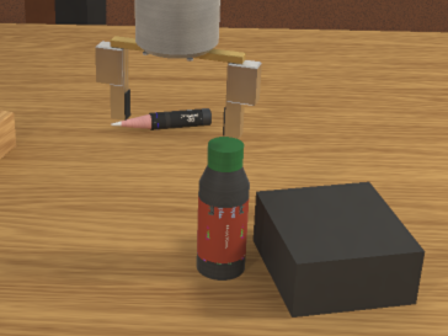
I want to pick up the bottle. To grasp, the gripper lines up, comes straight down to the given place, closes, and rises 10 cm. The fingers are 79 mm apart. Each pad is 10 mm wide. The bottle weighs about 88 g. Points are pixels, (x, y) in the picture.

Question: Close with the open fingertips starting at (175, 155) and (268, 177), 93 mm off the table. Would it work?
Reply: Yes
